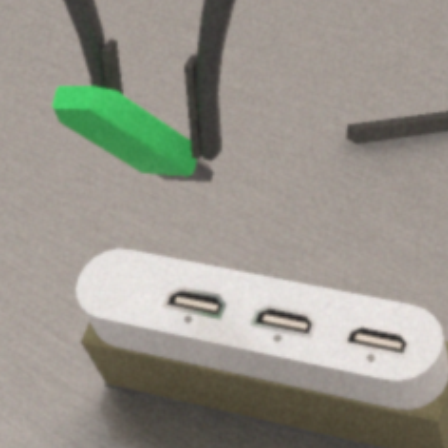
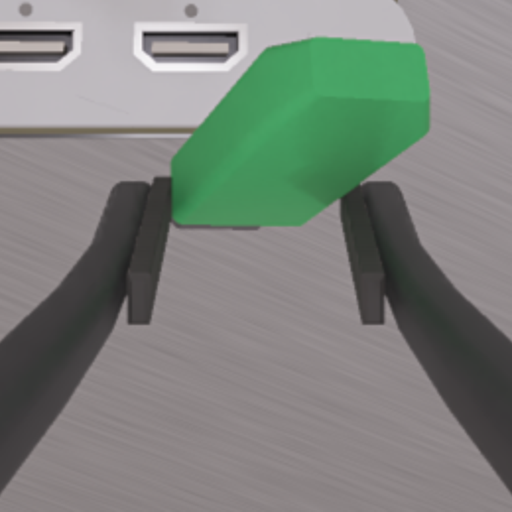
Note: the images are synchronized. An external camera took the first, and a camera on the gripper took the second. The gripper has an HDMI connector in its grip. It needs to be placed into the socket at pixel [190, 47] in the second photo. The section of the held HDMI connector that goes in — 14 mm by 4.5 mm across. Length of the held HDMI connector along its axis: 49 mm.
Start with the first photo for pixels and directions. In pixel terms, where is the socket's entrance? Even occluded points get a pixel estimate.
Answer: (195, 302)
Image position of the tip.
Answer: (190, 172)
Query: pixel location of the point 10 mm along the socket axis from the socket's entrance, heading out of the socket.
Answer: (185, 281)
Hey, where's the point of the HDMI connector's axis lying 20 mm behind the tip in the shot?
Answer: (145, 143)
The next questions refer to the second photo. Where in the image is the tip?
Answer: (216, 210)
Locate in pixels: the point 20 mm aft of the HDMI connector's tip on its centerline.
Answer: (268, 163)
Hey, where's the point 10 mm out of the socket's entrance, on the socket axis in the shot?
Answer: (191, 40)
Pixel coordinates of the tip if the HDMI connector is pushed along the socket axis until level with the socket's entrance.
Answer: (209, 203)
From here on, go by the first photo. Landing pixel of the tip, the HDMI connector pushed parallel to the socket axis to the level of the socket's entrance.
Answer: (214, 228)
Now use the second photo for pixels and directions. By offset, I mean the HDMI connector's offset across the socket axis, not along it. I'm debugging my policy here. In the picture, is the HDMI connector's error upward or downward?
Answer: Downward
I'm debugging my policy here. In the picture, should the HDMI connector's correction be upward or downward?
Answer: Upward
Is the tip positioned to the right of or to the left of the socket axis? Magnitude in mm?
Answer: right, 3.1 mm
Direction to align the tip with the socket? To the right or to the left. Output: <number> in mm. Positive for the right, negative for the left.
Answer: -3.1
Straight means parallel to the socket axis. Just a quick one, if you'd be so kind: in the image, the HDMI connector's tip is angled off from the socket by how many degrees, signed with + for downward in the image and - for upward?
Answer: +16°
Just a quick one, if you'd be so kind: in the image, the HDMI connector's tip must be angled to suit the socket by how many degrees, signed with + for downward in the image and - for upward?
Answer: -16°
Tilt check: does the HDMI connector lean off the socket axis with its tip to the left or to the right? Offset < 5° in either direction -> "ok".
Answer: left
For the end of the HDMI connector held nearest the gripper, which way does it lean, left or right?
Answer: right
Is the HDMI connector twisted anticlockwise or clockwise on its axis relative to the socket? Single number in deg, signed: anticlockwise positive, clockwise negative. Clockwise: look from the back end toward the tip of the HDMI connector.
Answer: 0
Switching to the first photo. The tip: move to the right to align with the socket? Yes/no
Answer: no
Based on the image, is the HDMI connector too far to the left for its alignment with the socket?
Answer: No
